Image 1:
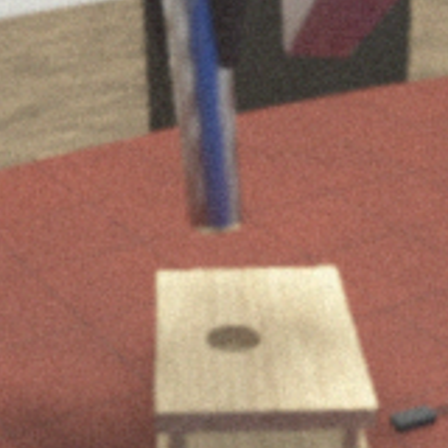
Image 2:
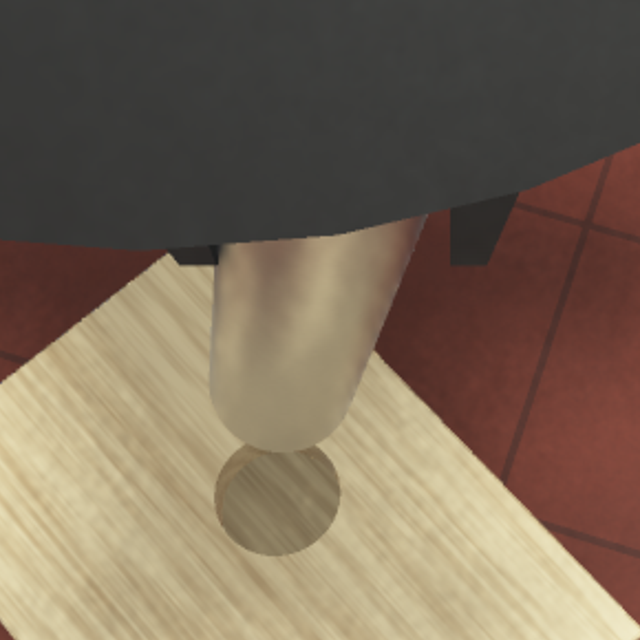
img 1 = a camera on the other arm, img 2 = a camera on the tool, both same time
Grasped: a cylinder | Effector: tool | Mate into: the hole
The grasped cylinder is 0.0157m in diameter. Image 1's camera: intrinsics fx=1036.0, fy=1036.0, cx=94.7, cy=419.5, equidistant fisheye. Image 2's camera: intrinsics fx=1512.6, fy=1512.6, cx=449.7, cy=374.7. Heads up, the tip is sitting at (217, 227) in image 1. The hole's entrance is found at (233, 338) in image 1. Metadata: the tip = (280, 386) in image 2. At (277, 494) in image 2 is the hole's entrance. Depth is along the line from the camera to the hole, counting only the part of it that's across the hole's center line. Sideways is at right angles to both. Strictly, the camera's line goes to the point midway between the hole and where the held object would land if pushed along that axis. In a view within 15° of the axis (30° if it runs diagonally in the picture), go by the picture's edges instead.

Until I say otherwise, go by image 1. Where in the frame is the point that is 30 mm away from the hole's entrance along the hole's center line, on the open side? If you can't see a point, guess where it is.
(233, 246)

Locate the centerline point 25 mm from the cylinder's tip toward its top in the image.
(208, 140)

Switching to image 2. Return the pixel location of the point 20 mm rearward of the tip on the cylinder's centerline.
(292, 332)

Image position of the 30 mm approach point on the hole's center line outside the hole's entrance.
(247, 418)

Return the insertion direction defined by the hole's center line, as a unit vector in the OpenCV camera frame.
[0.01, 0.36, 0.93]

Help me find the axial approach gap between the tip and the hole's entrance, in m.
0.035

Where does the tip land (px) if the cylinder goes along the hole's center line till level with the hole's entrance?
(310, 481)

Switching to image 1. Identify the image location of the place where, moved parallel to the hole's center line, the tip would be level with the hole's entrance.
(218, 336)

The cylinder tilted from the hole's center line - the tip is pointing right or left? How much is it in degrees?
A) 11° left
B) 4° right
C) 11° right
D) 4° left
B

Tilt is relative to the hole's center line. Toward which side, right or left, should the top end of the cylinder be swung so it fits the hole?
right

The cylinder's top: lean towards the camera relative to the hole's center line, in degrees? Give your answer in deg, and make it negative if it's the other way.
-10

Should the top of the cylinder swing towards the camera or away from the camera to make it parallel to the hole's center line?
towards

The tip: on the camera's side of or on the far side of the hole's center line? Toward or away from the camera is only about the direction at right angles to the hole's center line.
far side

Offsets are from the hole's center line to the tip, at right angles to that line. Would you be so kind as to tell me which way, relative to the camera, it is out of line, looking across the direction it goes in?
Away from the camera
